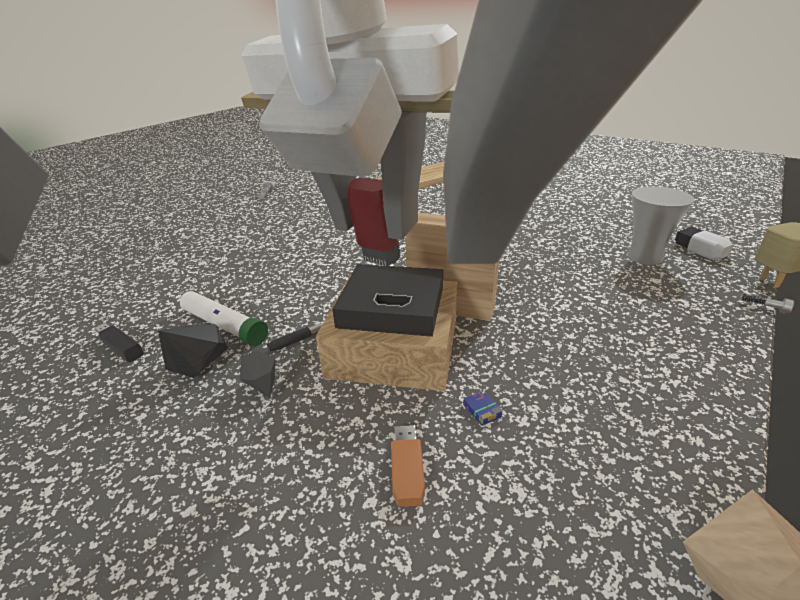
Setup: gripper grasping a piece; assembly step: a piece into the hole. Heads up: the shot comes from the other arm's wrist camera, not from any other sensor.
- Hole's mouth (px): [392, 300]
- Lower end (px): [380, 258]
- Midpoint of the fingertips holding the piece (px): [376, 224]
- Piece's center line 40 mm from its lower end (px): [370, 199]
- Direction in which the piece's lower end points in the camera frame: [0.10, 0.74, 0.66]
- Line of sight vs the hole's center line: 57°
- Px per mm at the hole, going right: 1.5
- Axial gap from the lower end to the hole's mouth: 33 mm
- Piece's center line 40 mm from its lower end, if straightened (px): [375, 194]
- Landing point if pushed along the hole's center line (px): [383, 304]
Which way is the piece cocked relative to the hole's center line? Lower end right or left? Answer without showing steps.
Right
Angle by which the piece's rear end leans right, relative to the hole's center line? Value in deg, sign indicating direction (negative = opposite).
-4
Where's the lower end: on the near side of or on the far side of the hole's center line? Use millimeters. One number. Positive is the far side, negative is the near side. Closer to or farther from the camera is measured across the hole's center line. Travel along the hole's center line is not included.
-4
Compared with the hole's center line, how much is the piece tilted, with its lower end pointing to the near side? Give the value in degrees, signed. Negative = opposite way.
-9
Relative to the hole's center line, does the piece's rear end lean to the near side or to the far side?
Near side
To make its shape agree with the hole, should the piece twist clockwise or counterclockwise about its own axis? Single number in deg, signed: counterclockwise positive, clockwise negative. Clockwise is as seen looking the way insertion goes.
17
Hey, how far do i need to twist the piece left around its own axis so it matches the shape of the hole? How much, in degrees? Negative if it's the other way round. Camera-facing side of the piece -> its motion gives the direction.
-17
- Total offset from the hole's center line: 7 mm
